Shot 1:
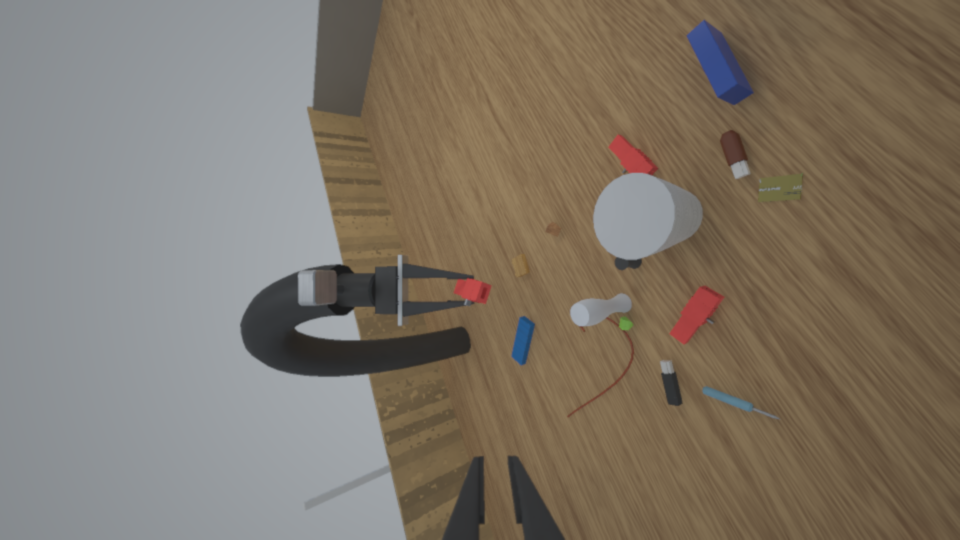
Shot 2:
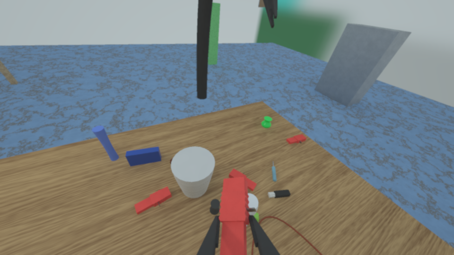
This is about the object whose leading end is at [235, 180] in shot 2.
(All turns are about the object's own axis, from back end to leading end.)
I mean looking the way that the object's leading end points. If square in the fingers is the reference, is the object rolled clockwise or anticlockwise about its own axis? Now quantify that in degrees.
Anticlockwise, 19 degrees

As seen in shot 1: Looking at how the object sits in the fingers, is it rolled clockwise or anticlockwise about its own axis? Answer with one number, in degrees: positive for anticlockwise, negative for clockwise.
-19
